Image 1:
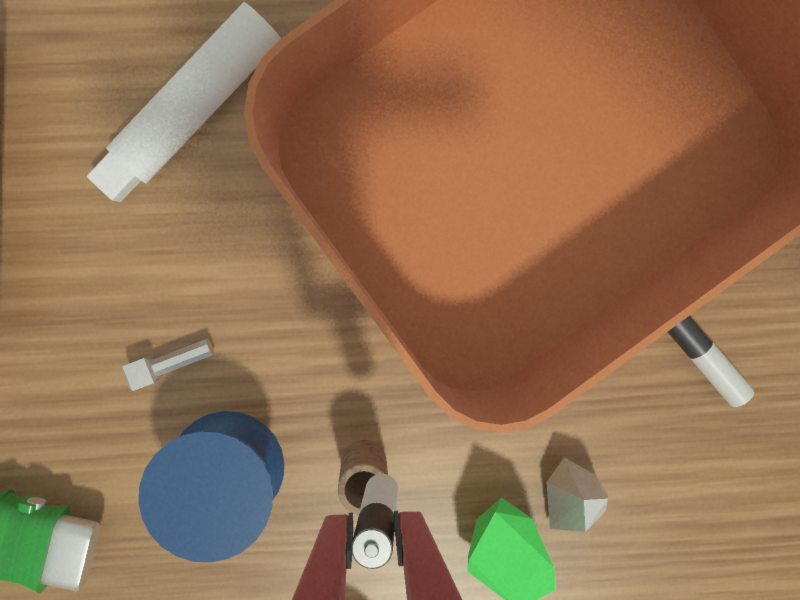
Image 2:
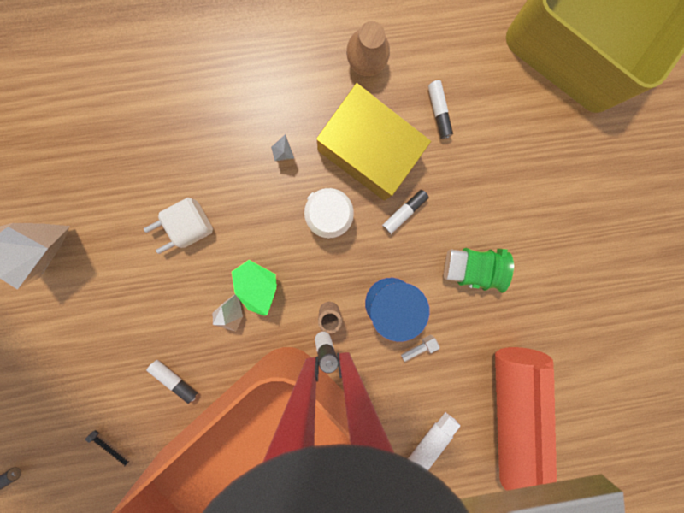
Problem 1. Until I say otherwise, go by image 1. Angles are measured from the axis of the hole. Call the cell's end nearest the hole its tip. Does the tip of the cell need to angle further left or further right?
Further left
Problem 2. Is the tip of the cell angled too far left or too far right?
Too far right
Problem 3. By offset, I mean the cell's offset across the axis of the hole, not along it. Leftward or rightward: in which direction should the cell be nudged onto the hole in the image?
Leftward
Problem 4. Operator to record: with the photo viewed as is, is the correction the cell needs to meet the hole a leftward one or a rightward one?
Leftward
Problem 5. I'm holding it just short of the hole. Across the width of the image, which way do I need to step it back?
To the left.
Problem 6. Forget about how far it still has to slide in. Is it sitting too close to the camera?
Yes
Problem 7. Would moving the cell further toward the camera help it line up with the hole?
No
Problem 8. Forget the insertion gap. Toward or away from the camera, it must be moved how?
Away from the camera
